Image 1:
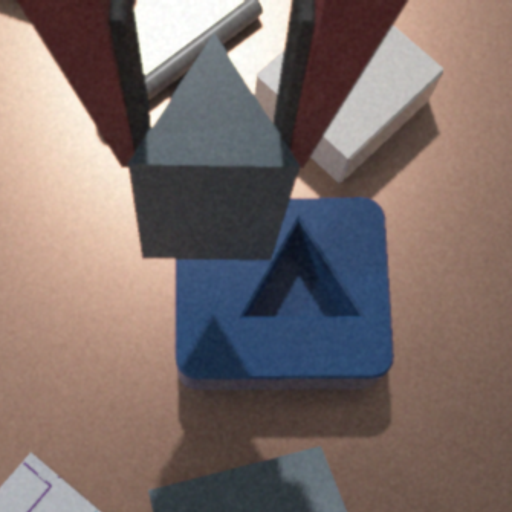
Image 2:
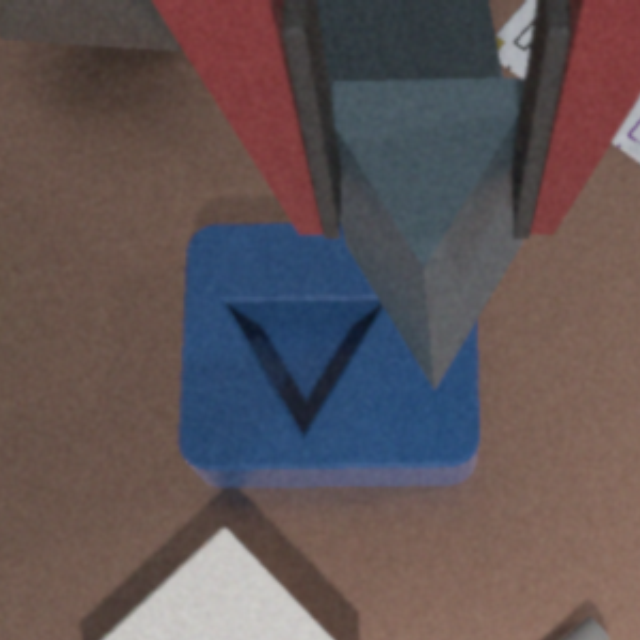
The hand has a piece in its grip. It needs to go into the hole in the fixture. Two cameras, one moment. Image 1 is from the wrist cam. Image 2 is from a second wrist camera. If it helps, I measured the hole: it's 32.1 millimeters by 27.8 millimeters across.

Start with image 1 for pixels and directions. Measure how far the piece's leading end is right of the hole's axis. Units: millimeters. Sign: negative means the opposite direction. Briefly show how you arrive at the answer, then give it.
Bottom at (206, 224), hole at (301, 283)
Gap along the axis ≈ 32.0 mm
Pushed straight in, it lands at (206, 270)
Its miss has a component of 95.2 px left
Scale that way ≈ 3.67 px/mm
Offset = 95.2 / 3.67 = 25.9 mm
=> -25.9

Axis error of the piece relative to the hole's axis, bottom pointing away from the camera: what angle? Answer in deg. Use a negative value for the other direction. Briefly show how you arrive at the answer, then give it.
If it were straight, the piece would be seen about 23° from end-on
It's seen about 23° from end-on
Its back end leans 23 - 23 = 0°
=> 0
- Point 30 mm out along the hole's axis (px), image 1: (316, 242)
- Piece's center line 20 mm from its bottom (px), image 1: (209, 186)
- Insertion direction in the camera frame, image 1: [-0.01, 0.21, 0.98]
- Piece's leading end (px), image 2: (434, 292)
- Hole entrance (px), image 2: (304, 343)
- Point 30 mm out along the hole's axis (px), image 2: (282, 278)
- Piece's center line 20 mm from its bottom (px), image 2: (430, 237)
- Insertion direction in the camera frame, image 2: [0.01, 0.21, 0.98]
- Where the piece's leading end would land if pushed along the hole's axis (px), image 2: (434, 359)
